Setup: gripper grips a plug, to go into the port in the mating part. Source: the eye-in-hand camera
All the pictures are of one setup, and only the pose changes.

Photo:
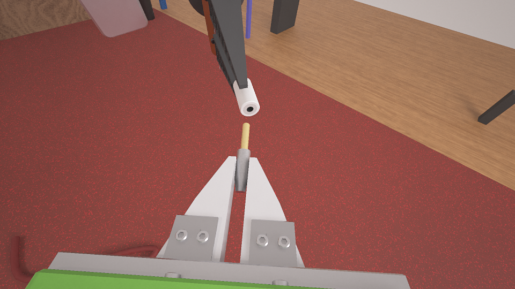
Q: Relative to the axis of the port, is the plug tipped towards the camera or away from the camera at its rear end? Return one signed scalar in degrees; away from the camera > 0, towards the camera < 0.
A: 6
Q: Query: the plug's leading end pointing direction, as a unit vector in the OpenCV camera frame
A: [0.06, -0.89, 0.45]

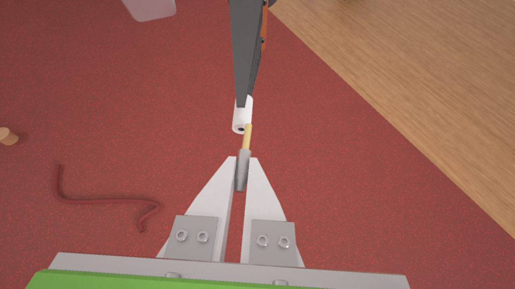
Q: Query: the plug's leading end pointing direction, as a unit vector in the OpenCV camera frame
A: [0.11, -0.89, 0.45]

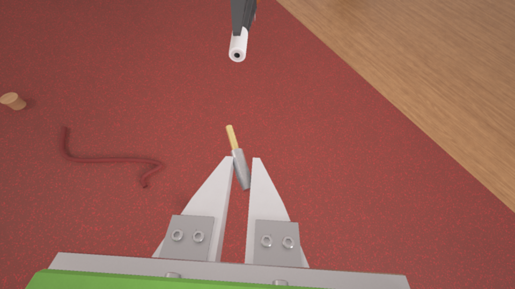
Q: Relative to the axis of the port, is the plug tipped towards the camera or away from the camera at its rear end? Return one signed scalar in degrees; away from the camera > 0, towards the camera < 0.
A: -6
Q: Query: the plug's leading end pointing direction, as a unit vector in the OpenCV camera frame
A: [-0.29, -0.84, 0.47]

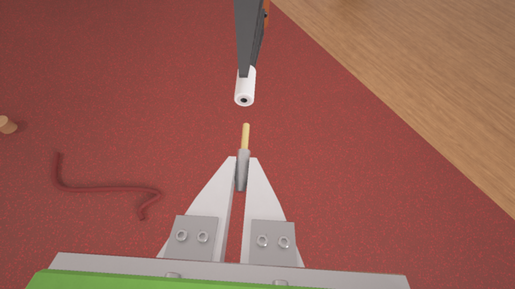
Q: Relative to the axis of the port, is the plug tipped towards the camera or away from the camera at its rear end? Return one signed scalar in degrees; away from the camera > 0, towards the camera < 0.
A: 0
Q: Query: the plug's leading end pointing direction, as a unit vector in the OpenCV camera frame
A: [0.06, -0.89, 0.45]

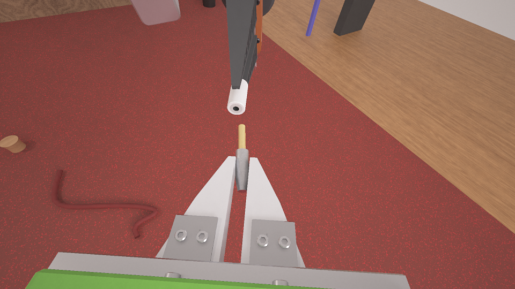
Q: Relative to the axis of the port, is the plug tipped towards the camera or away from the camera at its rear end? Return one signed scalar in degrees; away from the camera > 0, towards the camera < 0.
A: 3
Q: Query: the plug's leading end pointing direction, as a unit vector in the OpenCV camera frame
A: [-0.04, -0.86, 0.51]

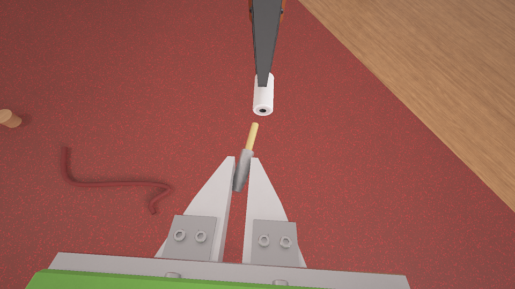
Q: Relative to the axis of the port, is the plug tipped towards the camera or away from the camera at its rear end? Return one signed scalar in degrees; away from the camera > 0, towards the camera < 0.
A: 0
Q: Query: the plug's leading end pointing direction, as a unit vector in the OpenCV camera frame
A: [0.24, -0.90, 0.36]

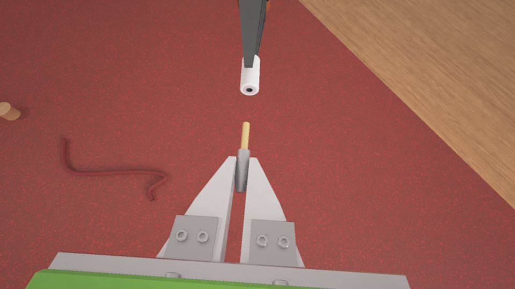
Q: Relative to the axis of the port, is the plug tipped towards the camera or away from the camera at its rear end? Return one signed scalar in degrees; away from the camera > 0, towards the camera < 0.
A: -2
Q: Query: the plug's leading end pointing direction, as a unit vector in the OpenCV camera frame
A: [0.06, -0.92, 0.40]

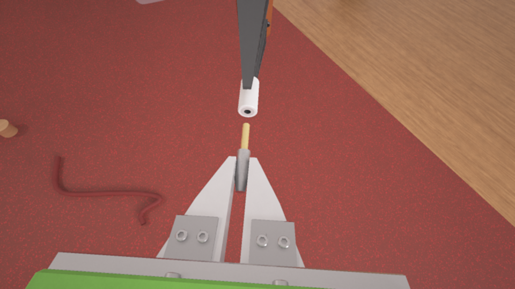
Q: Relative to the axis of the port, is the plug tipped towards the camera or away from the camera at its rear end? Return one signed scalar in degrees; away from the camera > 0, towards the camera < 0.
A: 0
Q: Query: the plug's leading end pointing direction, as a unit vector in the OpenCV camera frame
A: [0.06, -0.89, 0.45]
